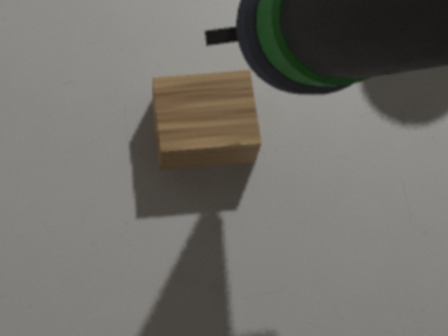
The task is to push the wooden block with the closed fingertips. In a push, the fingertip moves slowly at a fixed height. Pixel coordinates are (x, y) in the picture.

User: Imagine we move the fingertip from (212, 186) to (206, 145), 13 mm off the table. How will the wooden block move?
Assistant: It slides along with almost no turn.
